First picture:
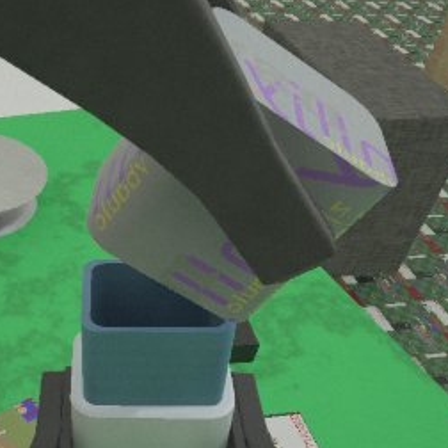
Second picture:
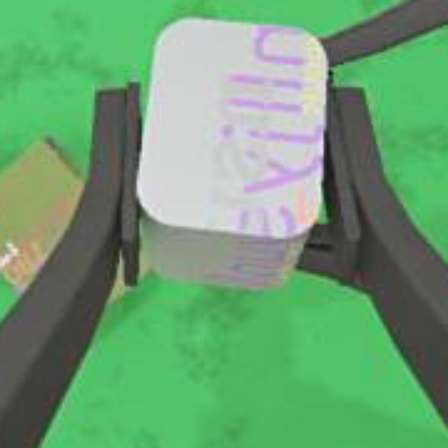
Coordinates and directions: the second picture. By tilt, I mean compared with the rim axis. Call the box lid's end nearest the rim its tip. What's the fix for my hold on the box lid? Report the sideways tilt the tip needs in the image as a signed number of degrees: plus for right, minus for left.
3°

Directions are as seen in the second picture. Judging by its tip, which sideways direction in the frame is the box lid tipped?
Left

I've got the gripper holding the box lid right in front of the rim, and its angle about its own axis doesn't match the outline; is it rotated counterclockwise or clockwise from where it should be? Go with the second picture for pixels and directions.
It's rotated 7° clockwise from where it should be.

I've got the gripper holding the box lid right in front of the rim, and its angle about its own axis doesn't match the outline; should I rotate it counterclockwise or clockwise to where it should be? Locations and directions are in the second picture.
Rotate it 7° counterclockwise.

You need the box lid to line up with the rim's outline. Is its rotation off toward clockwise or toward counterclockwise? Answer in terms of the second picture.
It's off toward clockwise.

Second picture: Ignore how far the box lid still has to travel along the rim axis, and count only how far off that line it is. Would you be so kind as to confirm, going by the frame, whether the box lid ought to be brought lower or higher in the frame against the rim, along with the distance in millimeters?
Lower, 1.9 mm

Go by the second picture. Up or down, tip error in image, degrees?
Down 31°

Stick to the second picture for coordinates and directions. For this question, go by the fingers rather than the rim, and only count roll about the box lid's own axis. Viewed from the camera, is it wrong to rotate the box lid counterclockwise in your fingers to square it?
No
